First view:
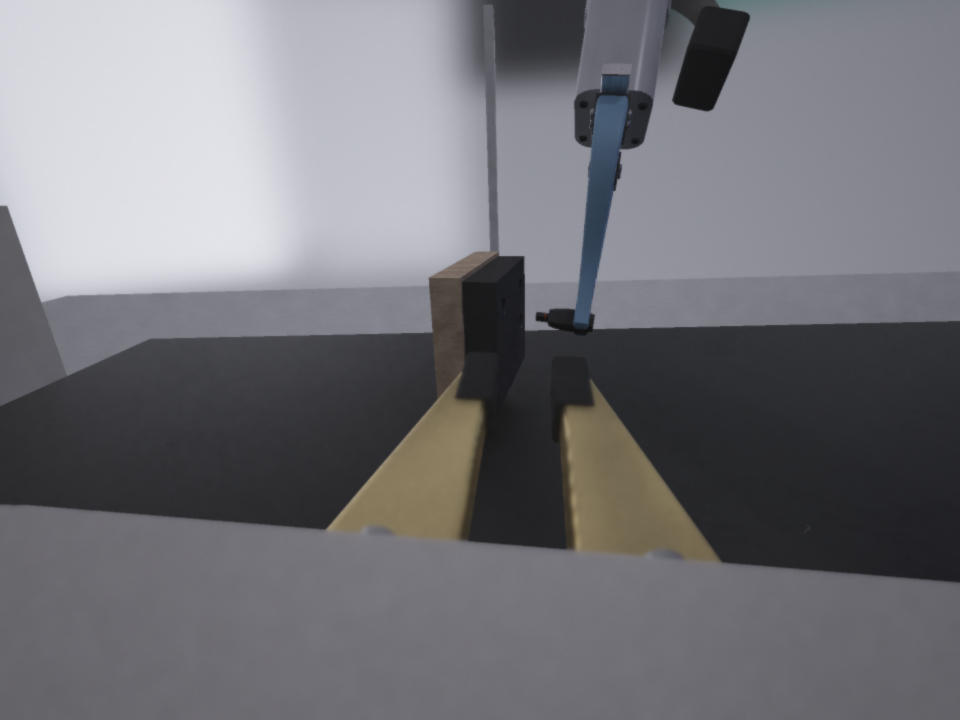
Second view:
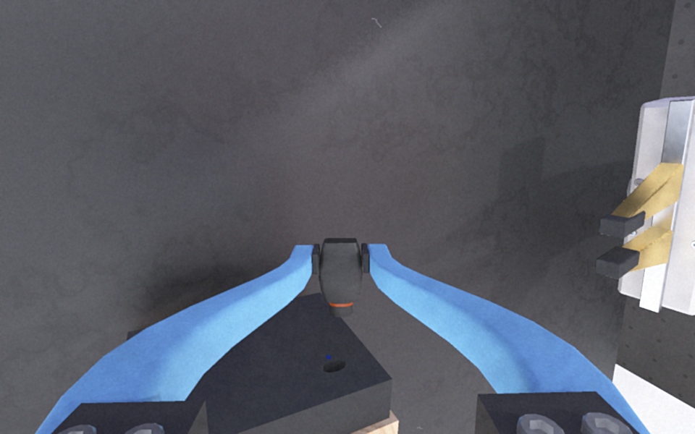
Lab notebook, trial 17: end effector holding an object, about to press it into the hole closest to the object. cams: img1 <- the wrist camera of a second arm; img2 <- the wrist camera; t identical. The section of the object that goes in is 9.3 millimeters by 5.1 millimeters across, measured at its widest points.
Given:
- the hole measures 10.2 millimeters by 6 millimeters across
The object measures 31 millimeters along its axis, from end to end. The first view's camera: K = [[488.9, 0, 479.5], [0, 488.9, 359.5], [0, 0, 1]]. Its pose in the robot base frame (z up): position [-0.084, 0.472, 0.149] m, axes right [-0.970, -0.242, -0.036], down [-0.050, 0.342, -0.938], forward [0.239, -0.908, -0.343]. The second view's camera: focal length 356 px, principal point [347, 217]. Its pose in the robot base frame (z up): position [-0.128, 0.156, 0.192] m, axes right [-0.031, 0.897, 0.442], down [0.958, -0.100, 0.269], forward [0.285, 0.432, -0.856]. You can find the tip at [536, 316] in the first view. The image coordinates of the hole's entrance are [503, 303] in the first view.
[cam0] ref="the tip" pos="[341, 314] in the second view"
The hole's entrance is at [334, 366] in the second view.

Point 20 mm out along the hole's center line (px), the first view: [538, 304]
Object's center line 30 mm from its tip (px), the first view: [591, 323]
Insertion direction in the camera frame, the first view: [-0.97, -0.05, 0.24]
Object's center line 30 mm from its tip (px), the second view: [340, 243]
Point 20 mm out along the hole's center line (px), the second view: [335, 323]
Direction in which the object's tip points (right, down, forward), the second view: [0.01, 0.98, 0.20]
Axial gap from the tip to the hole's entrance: 19.3 mm
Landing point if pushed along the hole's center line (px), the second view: [340, 354]
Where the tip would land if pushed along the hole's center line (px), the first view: [501, 315]
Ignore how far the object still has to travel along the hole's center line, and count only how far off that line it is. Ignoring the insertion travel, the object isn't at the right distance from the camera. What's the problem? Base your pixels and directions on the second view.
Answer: It's too far from the camera.
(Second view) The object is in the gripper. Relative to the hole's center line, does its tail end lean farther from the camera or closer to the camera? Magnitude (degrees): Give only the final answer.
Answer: Farther, 5°
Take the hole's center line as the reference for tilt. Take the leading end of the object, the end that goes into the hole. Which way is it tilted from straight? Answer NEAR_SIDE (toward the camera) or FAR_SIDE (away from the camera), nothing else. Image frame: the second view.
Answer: NEAR_SIDE
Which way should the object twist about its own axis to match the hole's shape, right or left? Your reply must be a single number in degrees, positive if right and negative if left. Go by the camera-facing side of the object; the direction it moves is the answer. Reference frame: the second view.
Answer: 26
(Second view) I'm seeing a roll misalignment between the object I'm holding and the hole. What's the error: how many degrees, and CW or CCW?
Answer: 26° CW
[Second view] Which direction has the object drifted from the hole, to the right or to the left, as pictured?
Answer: It has drifted to the right.
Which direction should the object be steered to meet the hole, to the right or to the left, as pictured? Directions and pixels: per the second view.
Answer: It should be steered to the left.
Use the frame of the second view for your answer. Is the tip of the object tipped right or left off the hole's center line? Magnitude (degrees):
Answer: Right, 2°
